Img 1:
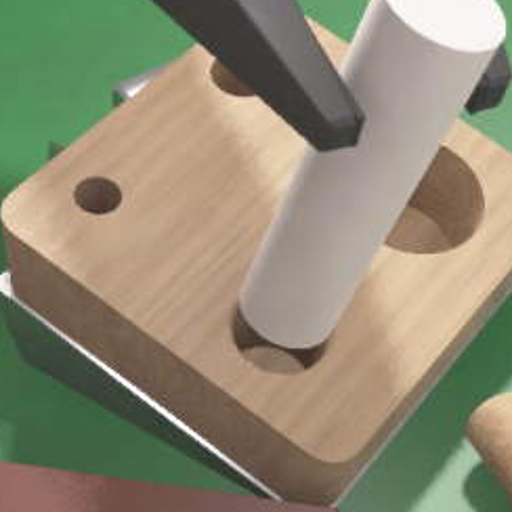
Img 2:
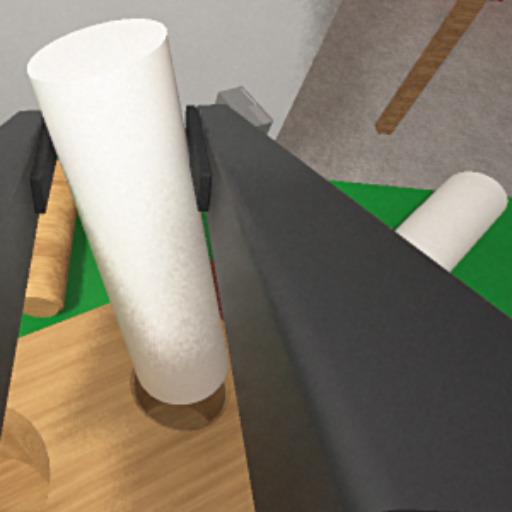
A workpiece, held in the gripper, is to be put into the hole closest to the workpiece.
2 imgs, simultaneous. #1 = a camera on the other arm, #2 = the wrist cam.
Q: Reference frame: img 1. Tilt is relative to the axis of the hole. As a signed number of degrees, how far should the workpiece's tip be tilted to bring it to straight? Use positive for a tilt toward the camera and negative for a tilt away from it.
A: -8°
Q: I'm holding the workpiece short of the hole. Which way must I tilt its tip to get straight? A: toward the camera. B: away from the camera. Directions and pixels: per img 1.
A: B
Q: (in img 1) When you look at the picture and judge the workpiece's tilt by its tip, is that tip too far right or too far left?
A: The tip is too far left.
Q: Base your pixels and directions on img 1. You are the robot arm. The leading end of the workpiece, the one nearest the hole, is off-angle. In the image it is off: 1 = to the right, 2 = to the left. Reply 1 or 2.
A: 2
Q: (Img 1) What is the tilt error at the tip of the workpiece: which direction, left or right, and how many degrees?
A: Left, 8°
